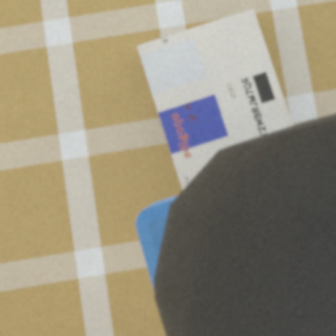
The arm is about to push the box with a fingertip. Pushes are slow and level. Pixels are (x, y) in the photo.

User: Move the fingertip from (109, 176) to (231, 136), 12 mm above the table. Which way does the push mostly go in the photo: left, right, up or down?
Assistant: right

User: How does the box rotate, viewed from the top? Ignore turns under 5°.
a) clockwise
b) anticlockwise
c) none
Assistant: b
